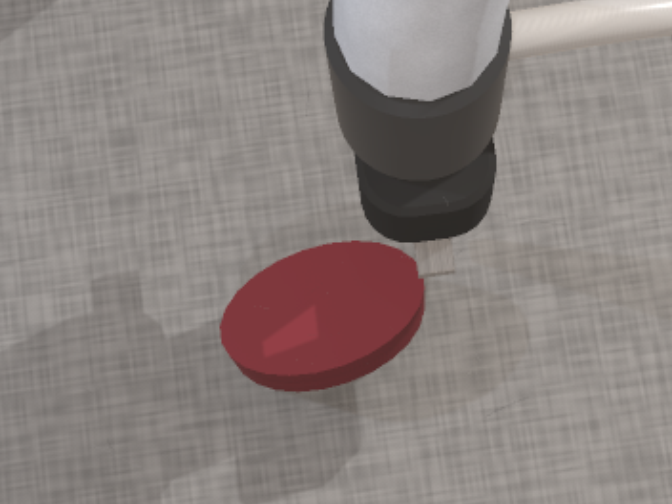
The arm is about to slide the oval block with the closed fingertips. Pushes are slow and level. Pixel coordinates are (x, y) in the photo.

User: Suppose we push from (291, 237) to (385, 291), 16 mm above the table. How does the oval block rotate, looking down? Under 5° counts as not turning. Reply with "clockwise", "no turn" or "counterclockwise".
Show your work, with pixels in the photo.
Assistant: In the photo, it goes mostly right.
The center of mass is at (326, 318).
The push's line passes above the center of mass.
Pushing right, above the center of mass, turns it clockwise.
Answer: clockwise
